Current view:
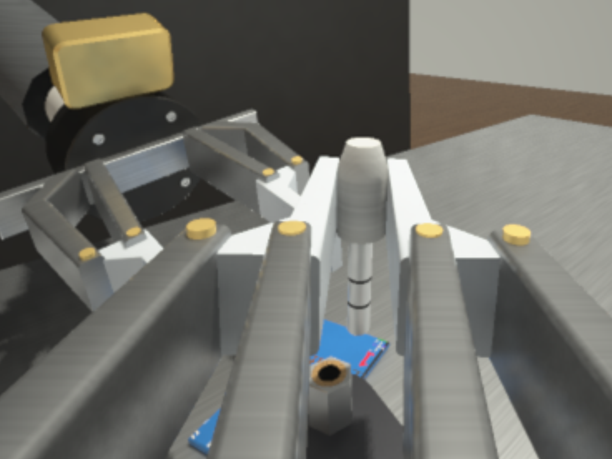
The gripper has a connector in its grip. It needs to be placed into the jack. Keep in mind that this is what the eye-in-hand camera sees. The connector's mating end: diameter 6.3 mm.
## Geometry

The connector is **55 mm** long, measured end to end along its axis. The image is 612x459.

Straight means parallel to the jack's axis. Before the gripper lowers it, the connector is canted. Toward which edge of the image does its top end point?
Right

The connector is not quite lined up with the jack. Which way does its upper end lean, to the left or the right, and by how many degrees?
To the right, 3°

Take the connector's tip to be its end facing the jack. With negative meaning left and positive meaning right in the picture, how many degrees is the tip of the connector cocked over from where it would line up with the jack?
-3°

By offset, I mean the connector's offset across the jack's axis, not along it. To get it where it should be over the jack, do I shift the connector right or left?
left
